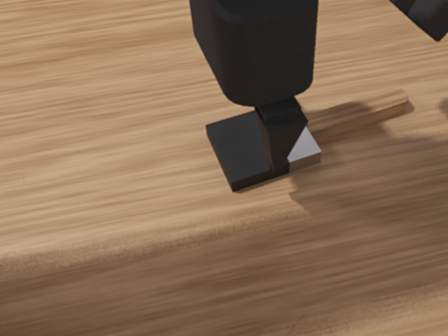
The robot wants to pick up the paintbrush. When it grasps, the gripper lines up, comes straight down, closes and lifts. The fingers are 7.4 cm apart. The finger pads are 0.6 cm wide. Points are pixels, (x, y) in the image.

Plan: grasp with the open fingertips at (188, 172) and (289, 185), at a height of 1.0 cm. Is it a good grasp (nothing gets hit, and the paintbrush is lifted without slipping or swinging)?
No
